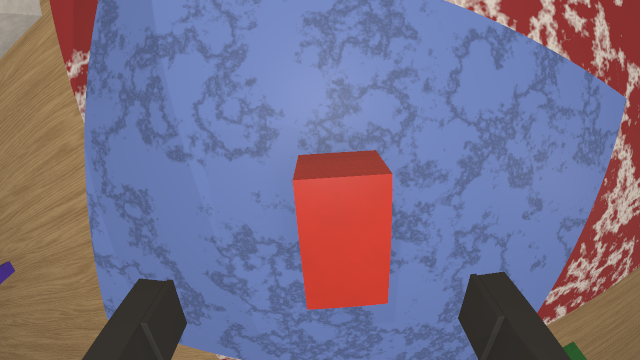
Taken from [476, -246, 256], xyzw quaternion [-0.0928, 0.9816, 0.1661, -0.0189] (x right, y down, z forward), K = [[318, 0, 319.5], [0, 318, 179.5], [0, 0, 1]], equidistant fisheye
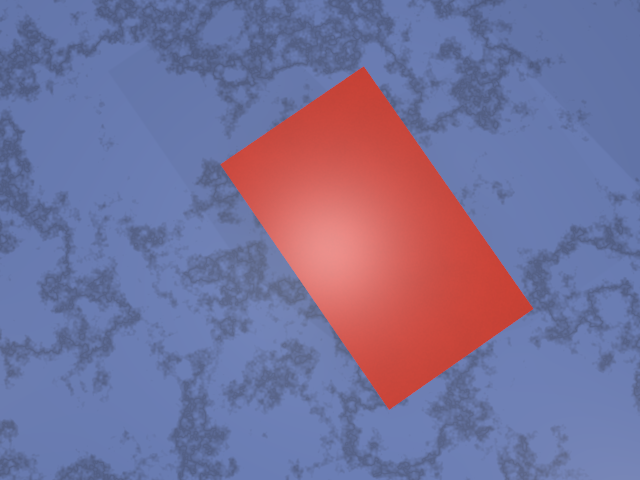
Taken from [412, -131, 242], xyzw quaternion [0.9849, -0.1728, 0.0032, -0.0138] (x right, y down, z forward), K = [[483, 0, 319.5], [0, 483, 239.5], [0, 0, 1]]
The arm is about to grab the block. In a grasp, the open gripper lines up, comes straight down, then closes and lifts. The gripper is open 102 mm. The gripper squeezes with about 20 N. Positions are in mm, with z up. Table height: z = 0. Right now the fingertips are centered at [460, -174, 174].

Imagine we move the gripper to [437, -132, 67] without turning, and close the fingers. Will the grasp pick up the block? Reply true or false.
false
